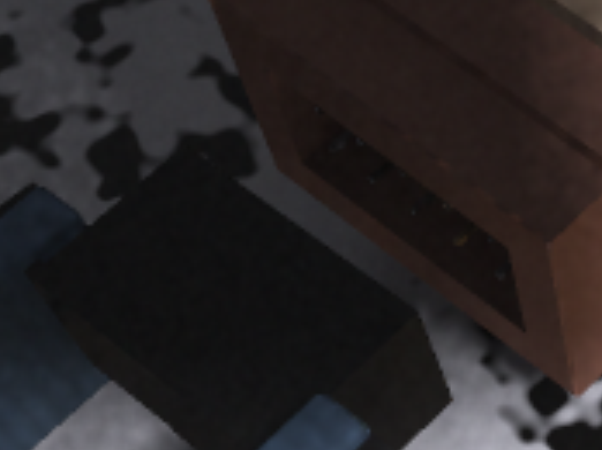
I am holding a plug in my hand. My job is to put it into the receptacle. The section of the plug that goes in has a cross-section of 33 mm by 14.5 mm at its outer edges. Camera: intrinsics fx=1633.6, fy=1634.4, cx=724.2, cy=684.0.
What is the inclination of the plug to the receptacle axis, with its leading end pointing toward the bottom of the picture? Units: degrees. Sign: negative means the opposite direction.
0
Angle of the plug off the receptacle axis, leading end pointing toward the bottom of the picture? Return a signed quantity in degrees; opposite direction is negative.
0
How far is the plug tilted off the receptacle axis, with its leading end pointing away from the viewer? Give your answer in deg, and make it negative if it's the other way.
0
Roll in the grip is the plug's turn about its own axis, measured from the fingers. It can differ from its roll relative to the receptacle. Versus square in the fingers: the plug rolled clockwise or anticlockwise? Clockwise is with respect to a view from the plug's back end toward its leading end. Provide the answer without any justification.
clockwise
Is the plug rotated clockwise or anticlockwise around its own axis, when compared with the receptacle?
anticlockwise
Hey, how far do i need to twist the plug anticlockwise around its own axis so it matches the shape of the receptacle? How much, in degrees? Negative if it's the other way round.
-5
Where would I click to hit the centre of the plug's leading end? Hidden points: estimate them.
(321, 272)
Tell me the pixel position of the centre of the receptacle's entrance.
(397, 202)
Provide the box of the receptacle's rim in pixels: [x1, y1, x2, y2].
[264, 66, 526, 334]
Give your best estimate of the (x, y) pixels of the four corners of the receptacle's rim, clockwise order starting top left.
(264, 66), (507, 248), (526, 334), (300, 162)
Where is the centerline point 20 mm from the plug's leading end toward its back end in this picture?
(173, 407)
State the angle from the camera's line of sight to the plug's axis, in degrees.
74°
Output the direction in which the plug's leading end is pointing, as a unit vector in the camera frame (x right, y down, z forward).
[0.65, -0.71, 0.26]
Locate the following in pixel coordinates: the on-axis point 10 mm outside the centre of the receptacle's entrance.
(327, 266)
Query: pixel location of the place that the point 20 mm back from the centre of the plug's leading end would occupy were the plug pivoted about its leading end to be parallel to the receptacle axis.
(173, 406)
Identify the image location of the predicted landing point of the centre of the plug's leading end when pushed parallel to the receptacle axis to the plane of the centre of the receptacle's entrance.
(398, 202)
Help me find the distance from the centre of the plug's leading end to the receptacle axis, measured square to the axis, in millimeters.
0 mm
